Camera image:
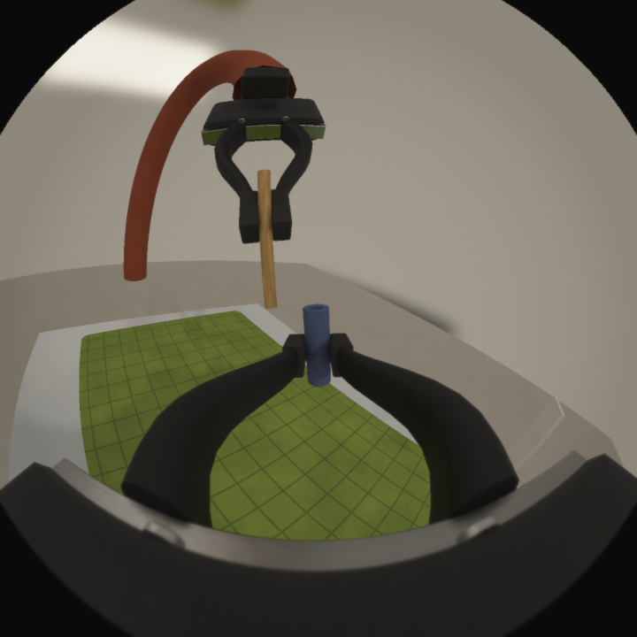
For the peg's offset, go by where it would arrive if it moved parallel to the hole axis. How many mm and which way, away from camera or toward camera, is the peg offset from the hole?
6.5 mm away from the camera.

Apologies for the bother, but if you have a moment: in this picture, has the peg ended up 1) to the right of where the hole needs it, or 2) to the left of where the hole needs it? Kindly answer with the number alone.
2
